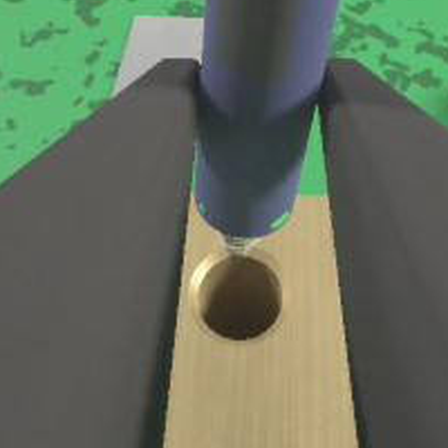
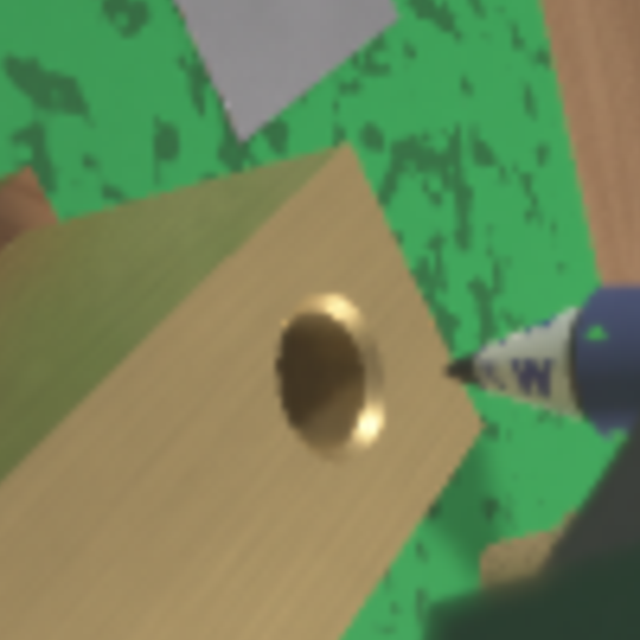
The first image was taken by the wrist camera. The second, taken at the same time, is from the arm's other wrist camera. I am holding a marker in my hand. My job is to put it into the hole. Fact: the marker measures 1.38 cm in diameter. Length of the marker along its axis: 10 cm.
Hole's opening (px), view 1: (239, 292)
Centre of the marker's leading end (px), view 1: (235, 257)
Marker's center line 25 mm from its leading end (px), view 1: (249, 155)
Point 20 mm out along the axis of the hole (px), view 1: (236, 230)
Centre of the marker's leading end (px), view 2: (447, 370)
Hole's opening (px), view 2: (332, 378)
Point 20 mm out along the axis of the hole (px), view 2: (494, 354)
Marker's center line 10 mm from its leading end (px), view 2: (541, 365)
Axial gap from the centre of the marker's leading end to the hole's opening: 15.5 mm
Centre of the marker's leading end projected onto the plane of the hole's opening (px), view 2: (323, 388)
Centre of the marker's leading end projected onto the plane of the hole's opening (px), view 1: (238, 303)
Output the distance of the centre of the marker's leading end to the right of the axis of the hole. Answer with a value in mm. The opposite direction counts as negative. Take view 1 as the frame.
-0.3
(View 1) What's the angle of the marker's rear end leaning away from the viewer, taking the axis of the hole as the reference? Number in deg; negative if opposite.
1
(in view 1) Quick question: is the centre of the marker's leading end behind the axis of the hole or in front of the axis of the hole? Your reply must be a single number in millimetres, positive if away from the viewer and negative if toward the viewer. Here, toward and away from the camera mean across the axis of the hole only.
-1.9
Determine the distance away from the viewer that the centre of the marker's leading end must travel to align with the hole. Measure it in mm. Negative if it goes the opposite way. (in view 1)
1.9
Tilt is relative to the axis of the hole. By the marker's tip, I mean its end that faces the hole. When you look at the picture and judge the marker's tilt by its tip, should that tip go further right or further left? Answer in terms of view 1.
The tip should go further right.
